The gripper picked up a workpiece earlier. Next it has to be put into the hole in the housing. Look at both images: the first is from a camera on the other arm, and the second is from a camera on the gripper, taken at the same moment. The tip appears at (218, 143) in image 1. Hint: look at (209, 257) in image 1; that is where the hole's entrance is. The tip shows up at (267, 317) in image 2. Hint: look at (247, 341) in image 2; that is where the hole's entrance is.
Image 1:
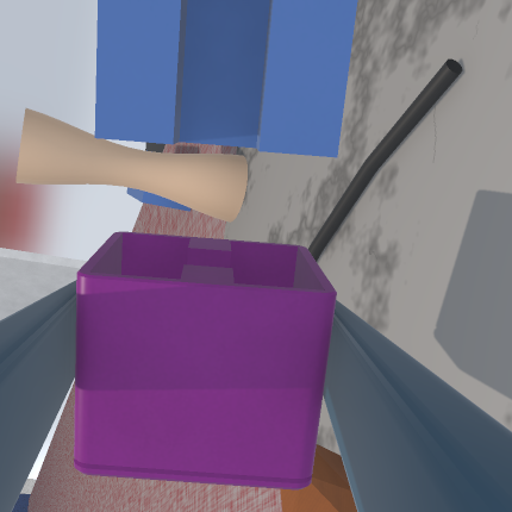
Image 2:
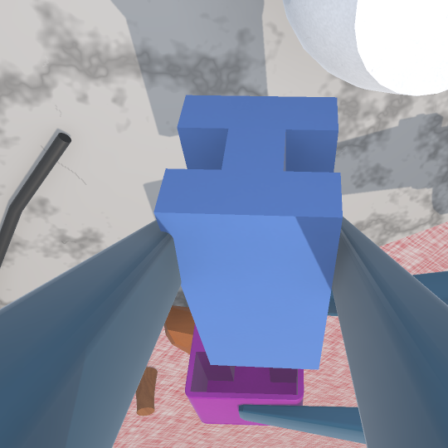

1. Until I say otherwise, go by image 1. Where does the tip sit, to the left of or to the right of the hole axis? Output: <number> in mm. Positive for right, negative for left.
0.1
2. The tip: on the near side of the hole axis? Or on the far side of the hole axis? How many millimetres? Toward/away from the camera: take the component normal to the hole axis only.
Near side, 8.3 mm
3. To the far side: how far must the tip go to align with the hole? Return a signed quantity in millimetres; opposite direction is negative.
8.3
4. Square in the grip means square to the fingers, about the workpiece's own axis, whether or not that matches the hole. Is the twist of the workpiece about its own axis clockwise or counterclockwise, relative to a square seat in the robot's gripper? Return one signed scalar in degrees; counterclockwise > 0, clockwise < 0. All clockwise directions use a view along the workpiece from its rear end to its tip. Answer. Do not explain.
0
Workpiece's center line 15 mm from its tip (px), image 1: (225, 47)
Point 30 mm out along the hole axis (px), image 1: (221, 89)
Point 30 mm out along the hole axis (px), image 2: (241, 305)
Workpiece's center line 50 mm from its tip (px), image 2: (261, 230)
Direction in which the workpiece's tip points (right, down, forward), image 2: [0.02, 0.61, 0.80]
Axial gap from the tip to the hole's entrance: 21.1 mm
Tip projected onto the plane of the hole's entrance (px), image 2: (269, 342)
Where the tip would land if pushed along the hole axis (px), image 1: (209, 267)
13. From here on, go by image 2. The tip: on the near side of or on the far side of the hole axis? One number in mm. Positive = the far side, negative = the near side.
-1.3
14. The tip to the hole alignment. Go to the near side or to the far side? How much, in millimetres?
Far side, 1.3 mm
